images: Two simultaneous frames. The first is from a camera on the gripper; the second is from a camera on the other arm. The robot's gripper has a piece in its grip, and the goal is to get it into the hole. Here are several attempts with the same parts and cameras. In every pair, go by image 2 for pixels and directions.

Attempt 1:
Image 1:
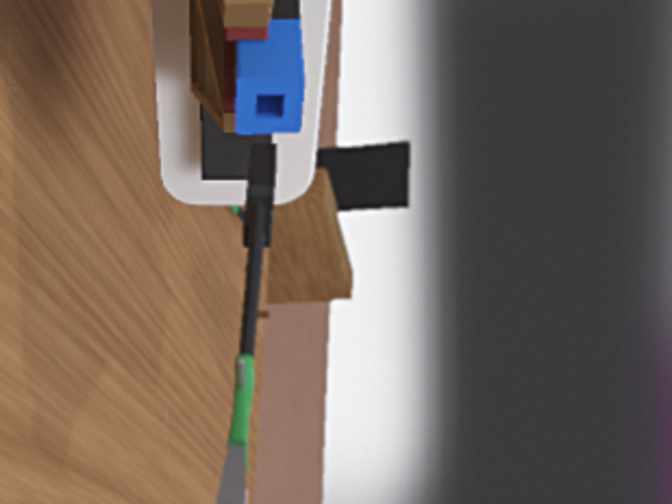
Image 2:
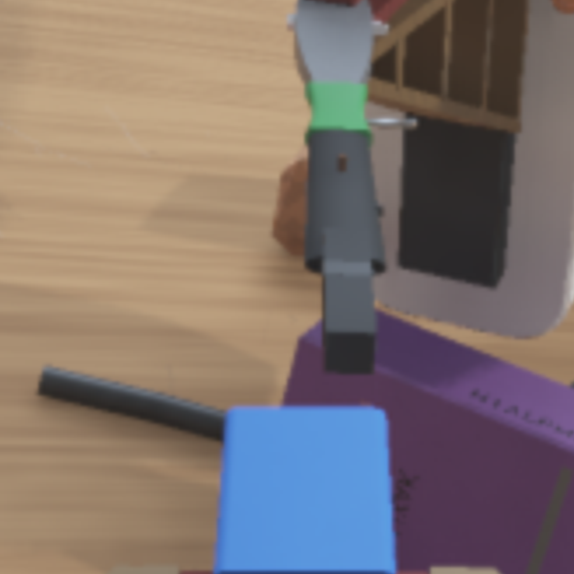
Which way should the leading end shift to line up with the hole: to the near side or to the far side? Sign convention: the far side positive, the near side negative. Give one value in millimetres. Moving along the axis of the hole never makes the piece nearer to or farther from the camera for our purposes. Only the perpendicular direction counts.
-1.3
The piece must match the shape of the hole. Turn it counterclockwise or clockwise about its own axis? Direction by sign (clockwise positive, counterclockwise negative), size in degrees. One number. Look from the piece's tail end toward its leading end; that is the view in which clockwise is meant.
+2.4
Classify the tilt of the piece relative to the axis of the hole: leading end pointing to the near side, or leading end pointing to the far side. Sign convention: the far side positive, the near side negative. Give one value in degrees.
-4.6
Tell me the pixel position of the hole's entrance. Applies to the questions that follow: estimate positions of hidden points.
[305, 470]
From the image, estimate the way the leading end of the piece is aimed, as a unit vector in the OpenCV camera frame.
[0.00, 0.45, -0.89]

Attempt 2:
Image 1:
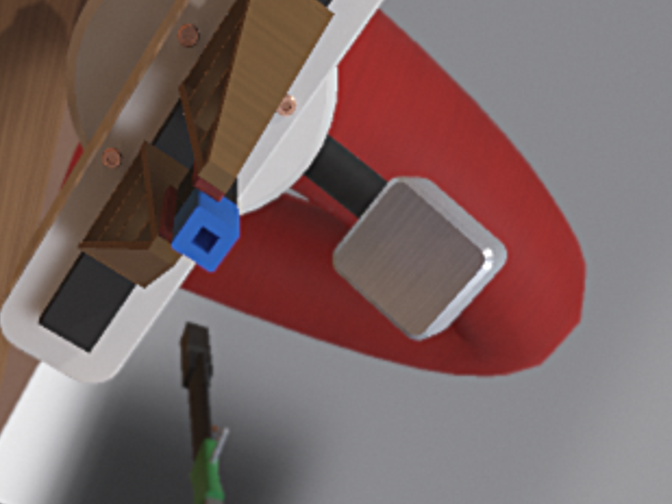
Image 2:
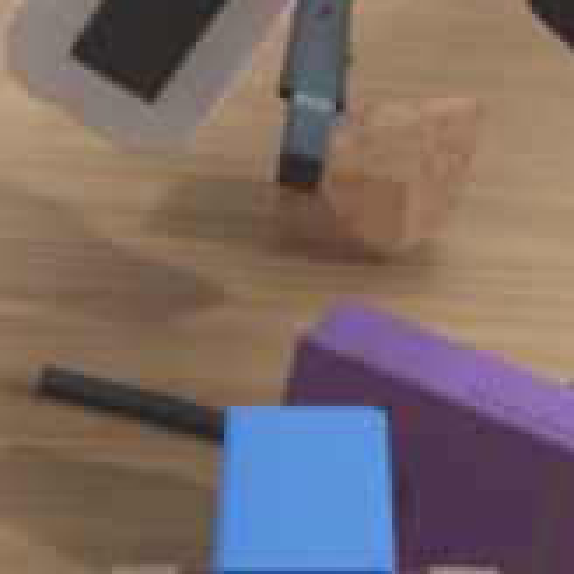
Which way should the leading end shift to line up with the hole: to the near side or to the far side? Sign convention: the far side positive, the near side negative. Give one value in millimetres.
-1.1
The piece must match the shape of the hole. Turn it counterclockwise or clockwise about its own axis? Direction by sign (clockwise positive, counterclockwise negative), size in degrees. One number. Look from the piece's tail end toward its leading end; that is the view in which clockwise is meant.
+14.8
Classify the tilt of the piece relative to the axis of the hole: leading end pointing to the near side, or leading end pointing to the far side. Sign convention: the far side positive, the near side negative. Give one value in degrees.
+1.4
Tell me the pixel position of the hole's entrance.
[305, 470]
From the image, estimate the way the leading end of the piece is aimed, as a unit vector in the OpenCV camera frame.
[-0.07, 0.54, -0.84]

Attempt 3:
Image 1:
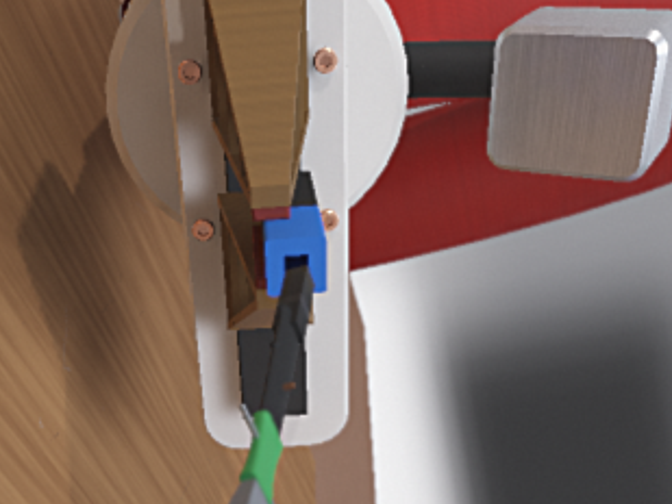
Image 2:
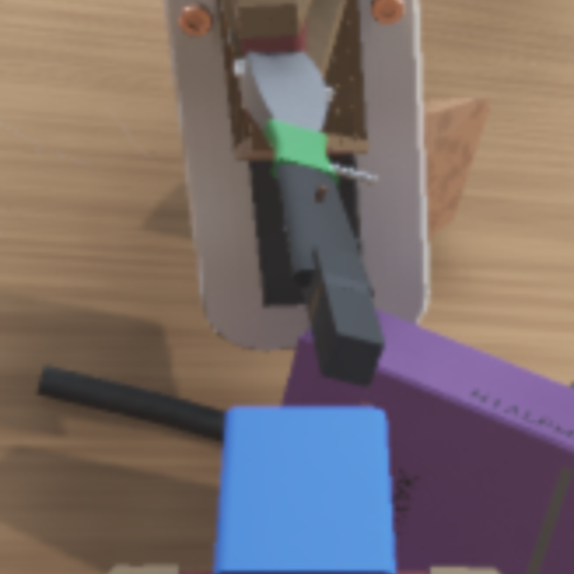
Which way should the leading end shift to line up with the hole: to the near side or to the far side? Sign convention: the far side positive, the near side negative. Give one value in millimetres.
-0.2
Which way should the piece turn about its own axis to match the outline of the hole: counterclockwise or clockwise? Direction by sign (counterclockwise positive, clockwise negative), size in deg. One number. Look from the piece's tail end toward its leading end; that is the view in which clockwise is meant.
-17.9
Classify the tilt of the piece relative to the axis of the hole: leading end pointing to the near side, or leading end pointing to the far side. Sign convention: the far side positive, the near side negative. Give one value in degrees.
-9.6
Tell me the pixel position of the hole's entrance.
[305, 470]
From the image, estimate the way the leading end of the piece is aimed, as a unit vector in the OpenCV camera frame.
[0.09, 0.37, -0.92]

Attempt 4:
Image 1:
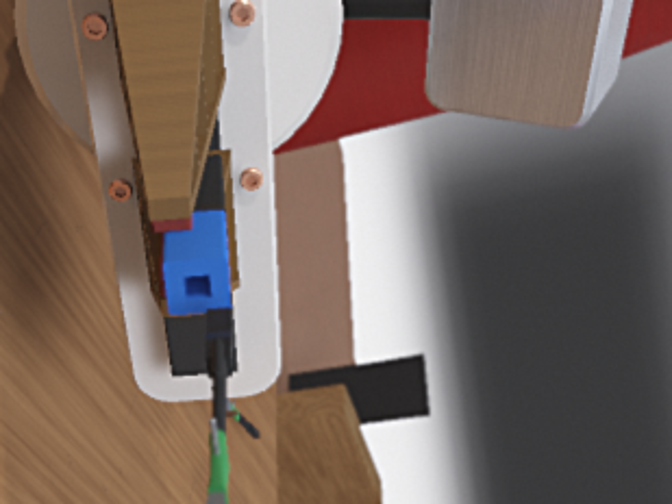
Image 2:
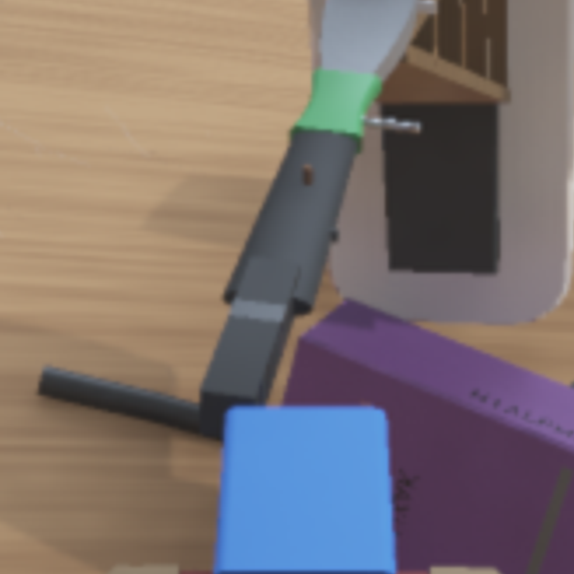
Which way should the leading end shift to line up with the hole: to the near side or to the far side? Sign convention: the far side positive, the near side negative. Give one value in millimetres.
+2.8
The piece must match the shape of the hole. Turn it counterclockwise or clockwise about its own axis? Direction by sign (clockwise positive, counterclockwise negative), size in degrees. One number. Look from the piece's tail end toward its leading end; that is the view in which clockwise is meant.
+2.1
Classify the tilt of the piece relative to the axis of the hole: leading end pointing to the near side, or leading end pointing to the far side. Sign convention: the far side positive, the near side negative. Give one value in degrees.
-0.4
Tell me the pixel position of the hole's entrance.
[305, 470]
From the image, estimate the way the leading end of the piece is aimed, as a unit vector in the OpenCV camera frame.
[-0.17, 0.50, -0.85]

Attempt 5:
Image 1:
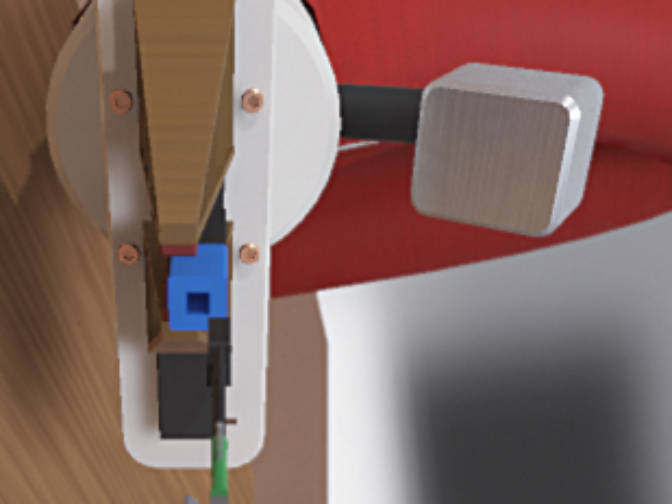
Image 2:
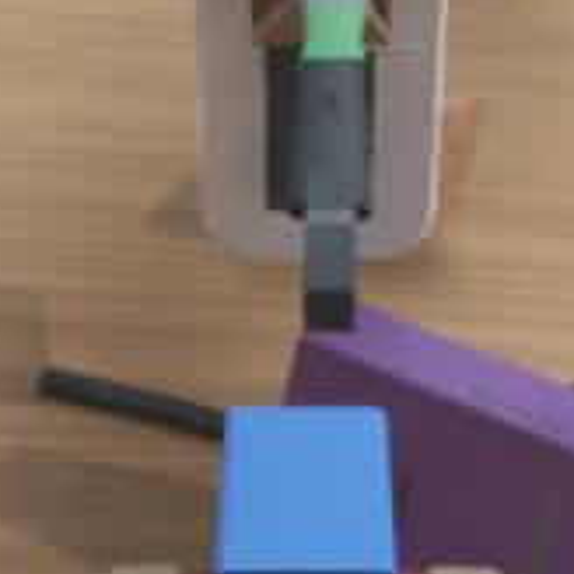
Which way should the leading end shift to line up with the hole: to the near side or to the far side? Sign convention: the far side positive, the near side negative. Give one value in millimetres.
+3.6
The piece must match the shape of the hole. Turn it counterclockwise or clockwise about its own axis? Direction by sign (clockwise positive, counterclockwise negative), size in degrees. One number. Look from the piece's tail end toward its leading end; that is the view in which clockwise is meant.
0.0
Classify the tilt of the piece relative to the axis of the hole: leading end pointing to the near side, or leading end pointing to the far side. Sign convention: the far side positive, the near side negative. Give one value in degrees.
0.0
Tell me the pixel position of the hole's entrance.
[305, 470]
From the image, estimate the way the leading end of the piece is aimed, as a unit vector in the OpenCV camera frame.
[-0.02, 0.52, -0.85]
